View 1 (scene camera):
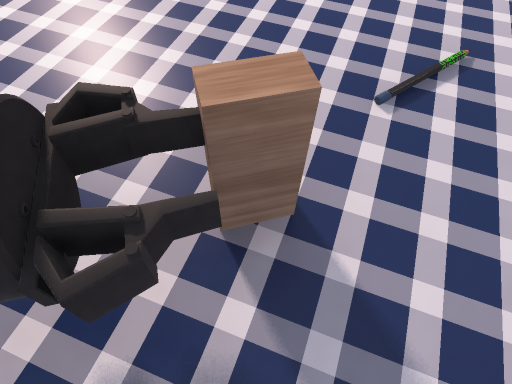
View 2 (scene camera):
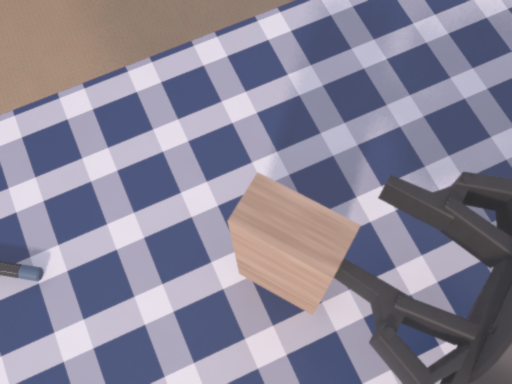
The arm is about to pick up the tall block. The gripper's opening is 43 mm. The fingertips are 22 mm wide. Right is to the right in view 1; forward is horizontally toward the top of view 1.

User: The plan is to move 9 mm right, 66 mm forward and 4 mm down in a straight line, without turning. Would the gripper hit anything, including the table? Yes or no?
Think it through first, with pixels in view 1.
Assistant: Path of the gripper's tip: (210, 164) to (234, 77)
Height above the table: 82 mm to 79 mm
After 1 mm, a finger hits the tall block at (199, 105).
Answer: Yes
